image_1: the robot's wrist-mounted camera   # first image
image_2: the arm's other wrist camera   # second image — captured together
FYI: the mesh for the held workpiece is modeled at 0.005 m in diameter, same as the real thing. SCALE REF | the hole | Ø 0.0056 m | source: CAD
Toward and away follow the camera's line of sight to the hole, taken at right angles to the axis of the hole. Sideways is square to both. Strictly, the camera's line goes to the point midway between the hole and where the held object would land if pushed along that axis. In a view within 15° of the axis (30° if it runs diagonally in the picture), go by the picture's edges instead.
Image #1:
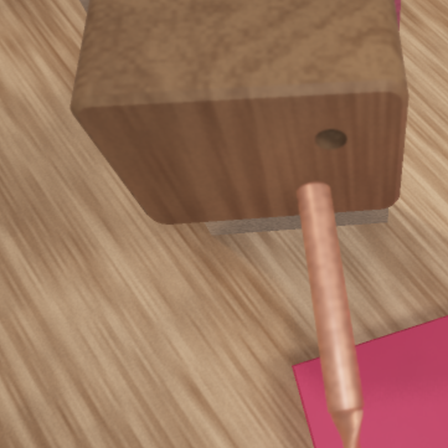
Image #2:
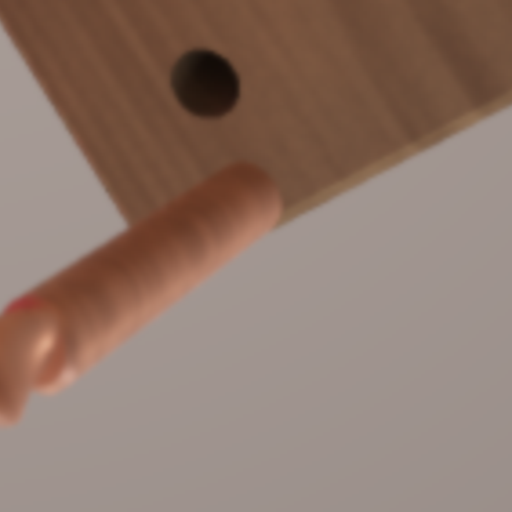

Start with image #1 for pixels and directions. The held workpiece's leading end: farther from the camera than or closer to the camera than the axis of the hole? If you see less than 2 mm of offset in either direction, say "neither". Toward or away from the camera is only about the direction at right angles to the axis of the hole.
closer
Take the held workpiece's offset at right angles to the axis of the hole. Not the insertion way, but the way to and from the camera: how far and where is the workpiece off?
5.8 mm too close to the camera
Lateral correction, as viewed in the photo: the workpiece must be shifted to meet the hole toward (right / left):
Right
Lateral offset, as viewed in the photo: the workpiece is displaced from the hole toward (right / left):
Left
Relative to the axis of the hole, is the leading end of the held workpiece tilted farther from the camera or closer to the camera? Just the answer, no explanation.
closer
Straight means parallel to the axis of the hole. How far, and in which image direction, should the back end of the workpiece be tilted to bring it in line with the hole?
5° to the left
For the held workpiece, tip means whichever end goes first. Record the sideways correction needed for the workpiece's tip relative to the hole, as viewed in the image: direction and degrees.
Right, 5°
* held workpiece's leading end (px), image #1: [312, 187]
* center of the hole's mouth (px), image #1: [330, 139]
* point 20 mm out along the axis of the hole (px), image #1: [338, 243]
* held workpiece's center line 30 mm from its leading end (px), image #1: [343, 389]
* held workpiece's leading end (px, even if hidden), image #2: [249, 196]
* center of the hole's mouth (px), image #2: [205, 83]
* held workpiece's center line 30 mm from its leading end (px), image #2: [59, 329]
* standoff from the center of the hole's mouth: 13.1 mm
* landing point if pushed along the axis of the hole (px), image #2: [280, 132]
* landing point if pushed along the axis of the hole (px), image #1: [309, 118]
